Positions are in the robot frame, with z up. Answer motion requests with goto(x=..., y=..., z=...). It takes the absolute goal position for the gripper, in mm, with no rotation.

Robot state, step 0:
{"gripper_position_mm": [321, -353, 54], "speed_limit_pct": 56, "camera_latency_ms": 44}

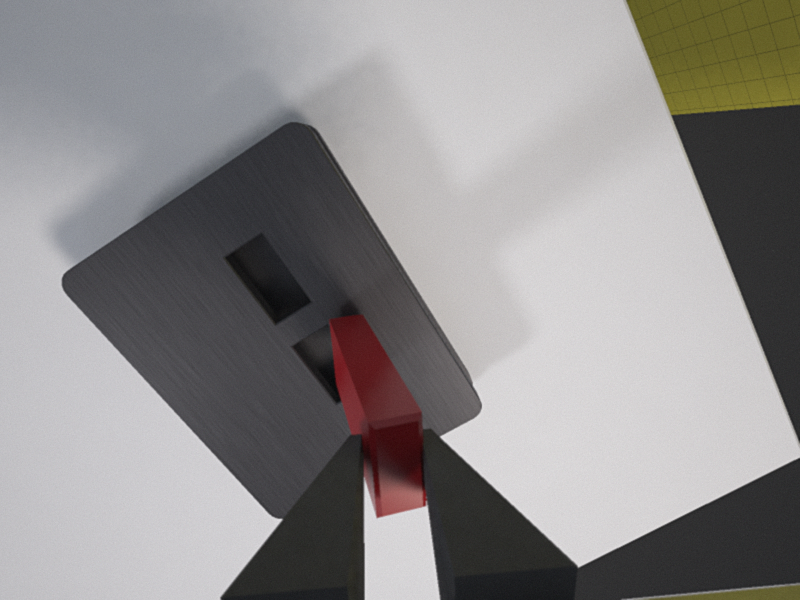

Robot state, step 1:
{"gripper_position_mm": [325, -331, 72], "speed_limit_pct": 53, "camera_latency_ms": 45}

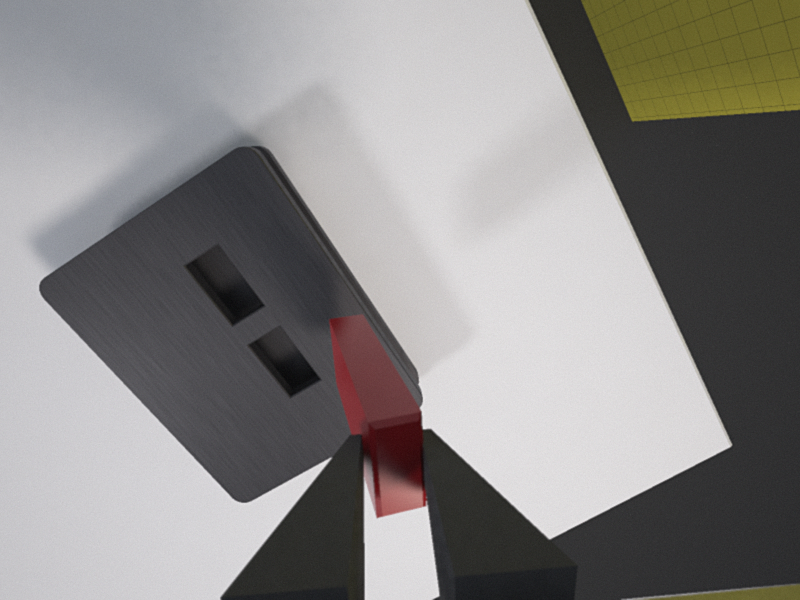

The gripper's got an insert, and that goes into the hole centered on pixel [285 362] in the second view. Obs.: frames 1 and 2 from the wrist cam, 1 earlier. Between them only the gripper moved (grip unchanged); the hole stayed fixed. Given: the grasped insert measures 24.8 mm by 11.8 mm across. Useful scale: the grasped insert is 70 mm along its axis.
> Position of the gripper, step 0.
[321, -353, 54]
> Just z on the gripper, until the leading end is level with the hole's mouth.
goto(x=325, y=-331, z=53)
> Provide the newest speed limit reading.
53%
